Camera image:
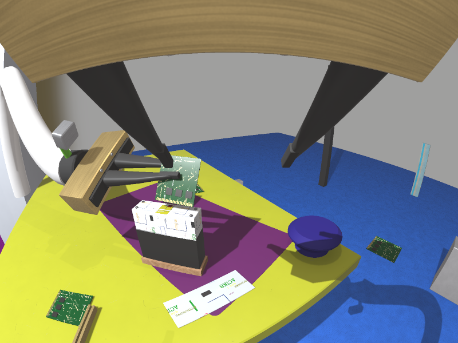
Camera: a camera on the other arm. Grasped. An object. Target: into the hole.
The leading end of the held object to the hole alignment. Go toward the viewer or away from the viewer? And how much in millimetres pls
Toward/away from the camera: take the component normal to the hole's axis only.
Unclear from this view: probably between 0 mm and 12 mm away. A closer look or another angle would help.
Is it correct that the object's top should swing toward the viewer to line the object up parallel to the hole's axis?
yes
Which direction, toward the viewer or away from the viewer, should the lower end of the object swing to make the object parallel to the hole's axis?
away
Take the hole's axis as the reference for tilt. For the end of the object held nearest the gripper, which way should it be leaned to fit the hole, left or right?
left
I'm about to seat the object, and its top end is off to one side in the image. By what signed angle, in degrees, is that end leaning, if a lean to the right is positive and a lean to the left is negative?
16°
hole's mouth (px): (170, 210)
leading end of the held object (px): (173, 203)
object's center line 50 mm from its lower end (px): (180, 165)
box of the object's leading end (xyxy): [155, 199, 192, 207]
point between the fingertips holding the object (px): (181, 170)
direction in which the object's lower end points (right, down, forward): [-0.15, 0.98, -0.14]
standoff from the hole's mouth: 12 mm
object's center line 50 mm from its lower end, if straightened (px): (169, 166)
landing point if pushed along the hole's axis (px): (174, 211)
